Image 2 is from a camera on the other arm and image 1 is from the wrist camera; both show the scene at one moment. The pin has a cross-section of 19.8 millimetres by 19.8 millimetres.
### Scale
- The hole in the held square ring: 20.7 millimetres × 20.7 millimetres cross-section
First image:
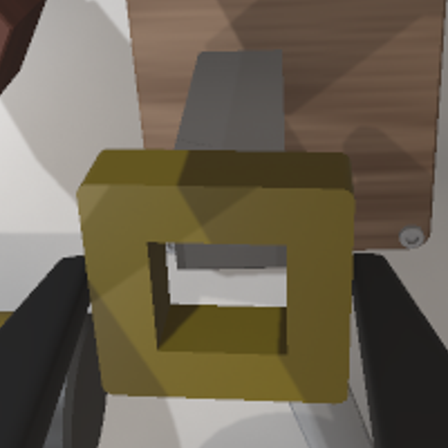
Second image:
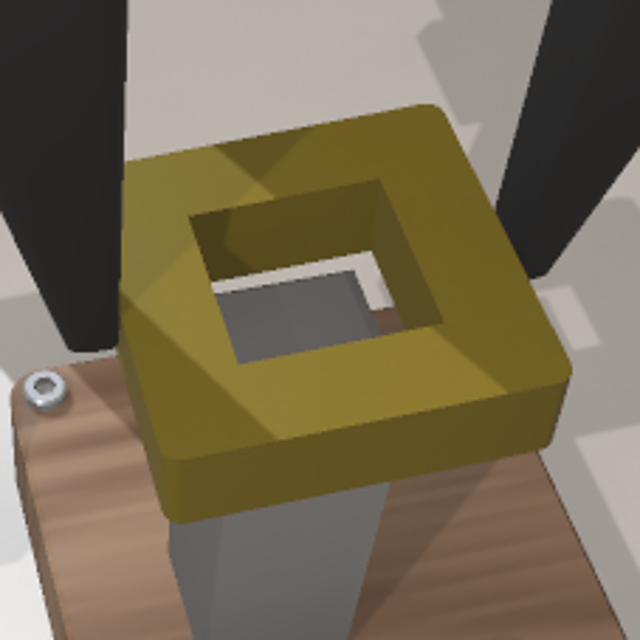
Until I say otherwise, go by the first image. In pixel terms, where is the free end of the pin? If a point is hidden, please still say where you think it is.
(228, 229)
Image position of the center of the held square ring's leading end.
(227, 255)
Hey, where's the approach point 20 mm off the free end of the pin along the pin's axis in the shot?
(220, 314)
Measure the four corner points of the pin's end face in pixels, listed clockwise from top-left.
(178, 191), (274, 188), (277, 266), (186, 268)
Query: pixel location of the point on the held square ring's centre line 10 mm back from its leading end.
(220, 296)
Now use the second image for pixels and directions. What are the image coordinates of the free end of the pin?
(297, 339)
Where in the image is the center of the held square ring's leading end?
(306, 338)
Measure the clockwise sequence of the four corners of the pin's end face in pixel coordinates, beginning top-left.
(208, 297), (344, 273), (390, 382), (247, 408)
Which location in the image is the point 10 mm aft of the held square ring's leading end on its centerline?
(311, 274)
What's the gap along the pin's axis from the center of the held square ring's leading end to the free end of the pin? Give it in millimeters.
3.4 mm
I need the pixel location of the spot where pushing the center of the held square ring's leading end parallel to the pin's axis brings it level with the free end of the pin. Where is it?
(303, 358)
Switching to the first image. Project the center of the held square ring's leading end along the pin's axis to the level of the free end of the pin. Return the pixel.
(228, 243)
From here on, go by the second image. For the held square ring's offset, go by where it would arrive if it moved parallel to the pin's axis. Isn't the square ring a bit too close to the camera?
Yes
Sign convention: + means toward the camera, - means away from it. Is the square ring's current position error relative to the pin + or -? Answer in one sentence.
The error is +.
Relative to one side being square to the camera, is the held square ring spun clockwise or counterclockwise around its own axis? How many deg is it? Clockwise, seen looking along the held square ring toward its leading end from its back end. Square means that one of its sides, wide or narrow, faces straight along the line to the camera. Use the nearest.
Counterclockwise, 19.3°
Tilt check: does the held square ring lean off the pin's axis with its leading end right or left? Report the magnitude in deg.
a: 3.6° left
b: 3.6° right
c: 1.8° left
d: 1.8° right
b
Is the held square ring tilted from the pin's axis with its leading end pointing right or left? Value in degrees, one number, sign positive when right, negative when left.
+3.6
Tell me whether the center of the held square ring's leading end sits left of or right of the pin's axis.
Right
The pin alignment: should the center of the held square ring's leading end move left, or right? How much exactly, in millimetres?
Left, 1.0 mm
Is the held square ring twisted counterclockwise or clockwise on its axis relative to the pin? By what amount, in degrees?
Clockwise, 1.0°
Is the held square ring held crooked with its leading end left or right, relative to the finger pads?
Right
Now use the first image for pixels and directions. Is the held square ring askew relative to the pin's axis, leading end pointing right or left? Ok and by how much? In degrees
Right, 3.4°
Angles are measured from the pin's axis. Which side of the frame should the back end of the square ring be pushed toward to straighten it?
Right
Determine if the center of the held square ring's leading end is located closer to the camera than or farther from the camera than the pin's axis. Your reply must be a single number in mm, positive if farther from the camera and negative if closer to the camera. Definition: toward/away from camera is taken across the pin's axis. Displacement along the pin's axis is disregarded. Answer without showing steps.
+2.7
